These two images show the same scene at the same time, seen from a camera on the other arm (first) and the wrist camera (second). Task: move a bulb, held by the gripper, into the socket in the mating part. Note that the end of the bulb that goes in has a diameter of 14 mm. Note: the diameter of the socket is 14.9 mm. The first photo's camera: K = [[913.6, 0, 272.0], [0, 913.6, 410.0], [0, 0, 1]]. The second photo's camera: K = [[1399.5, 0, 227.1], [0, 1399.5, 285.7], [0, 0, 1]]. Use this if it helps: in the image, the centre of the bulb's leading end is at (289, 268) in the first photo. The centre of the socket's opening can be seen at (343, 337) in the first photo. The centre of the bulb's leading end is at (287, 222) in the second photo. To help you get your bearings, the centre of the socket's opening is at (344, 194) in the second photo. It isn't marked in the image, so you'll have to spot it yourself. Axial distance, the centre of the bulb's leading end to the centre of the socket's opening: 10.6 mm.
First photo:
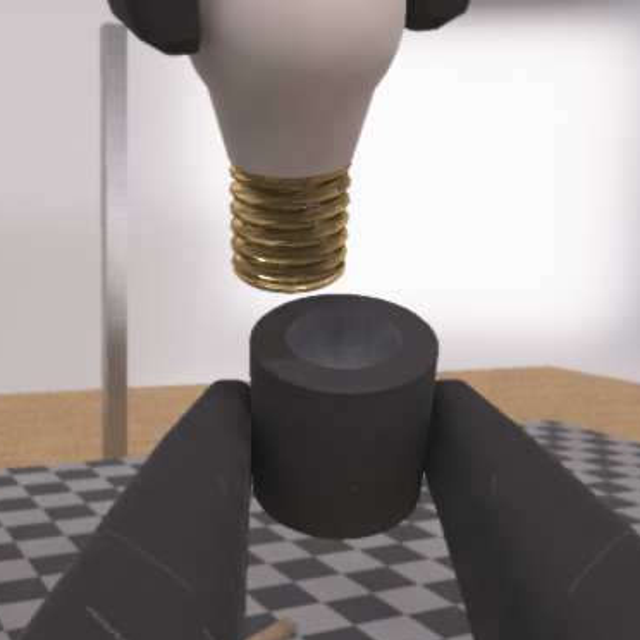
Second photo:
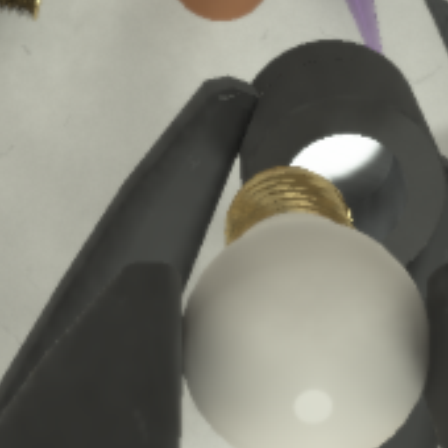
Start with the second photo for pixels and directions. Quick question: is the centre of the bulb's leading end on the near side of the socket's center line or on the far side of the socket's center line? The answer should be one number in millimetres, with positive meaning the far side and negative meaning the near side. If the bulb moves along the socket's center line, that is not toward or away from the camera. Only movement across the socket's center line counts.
-2.4
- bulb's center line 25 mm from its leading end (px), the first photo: (291, 50)
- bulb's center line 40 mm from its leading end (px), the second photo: (313, 406)
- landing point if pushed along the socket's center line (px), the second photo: (282, 187)
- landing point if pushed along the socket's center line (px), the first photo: (288, 344)
